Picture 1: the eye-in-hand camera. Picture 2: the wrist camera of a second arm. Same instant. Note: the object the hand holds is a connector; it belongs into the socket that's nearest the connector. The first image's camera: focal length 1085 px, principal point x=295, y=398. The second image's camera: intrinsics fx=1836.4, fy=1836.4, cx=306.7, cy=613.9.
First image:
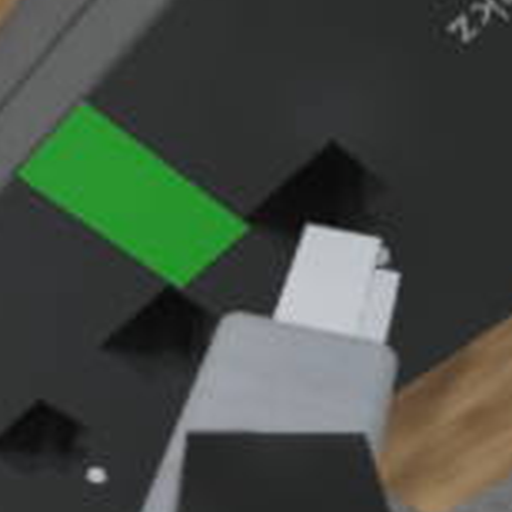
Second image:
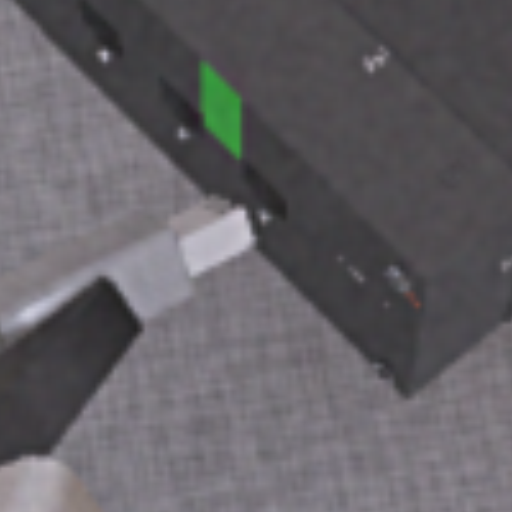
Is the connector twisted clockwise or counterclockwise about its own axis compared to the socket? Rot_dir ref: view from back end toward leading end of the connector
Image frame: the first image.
counterclockwise
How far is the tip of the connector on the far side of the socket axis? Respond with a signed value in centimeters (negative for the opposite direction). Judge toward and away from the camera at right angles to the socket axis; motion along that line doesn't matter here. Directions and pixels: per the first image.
0.4
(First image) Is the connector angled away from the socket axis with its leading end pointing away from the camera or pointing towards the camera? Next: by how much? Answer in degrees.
0 degrees
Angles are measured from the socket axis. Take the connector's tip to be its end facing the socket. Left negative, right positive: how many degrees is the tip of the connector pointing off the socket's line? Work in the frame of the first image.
11°
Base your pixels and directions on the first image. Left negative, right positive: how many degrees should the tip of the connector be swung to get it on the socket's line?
-11°
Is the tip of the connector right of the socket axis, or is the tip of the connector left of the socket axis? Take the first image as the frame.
right
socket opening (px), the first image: x=314, y=203
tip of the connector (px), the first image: x=337, y=280
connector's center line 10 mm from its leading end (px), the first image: x=315, y=352
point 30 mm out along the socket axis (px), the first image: x=305, y=442
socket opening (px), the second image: x=264, y=190
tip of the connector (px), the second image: x=234, y=218
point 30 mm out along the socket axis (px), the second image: x=138, y=286
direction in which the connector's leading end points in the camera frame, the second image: [0.81, -0.48, 0.33]
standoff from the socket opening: 0.6 cm
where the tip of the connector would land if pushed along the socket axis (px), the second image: x=259, y=199
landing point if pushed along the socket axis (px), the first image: x=338, y=238
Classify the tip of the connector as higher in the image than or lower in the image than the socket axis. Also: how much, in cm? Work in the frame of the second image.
0.1 cm lower
